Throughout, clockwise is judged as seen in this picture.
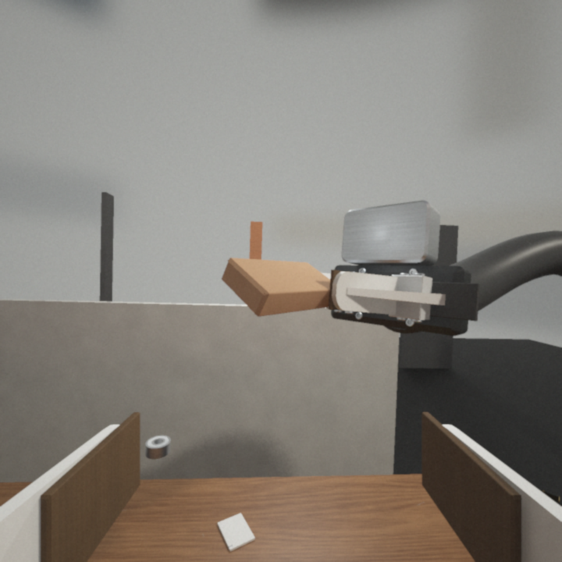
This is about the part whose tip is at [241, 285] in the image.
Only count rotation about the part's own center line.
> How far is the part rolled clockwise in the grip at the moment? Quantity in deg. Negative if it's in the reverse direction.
30
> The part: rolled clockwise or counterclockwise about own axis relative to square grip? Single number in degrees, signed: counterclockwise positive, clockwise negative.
-30
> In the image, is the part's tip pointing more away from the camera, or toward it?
toward
